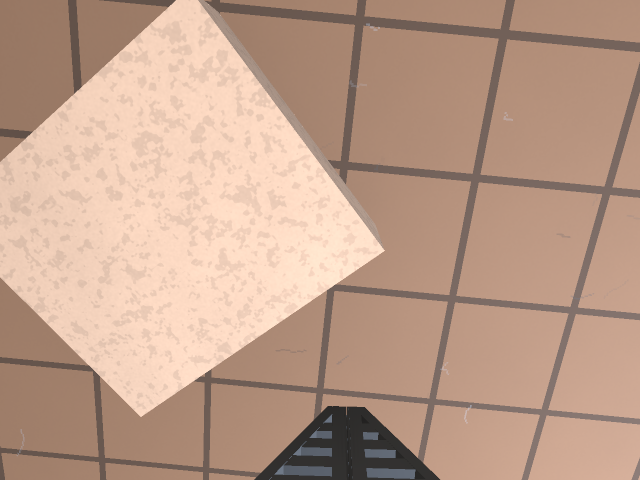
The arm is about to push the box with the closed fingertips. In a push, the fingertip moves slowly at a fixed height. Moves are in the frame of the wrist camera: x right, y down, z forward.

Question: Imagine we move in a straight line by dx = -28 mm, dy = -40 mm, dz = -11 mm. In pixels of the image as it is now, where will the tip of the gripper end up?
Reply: (242, 284)

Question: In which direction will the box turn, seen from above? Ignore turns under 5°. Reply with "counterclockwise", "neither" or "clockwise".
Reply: neither
